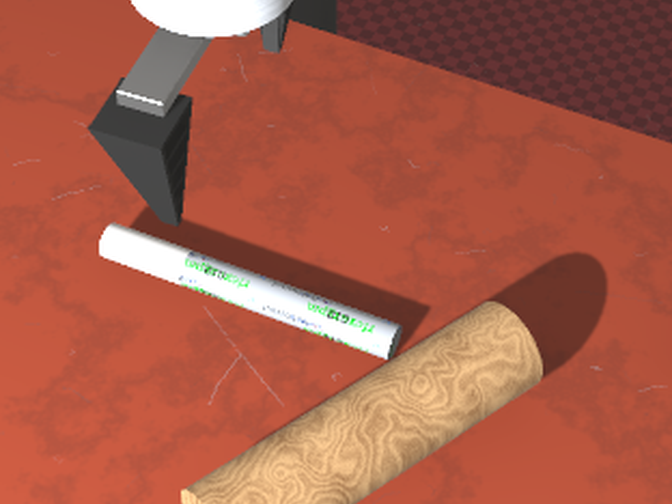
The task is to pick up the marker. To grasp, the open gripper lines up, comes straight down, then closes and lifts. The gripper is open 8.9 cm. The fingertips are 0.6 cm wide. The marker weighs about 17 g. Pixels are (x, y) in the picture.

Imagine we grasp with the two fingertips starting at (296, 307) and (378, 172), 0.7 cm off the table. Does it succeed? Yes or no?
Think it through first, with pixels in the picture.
Way in: a finger hits the marker at (301, 298).
Answer: No
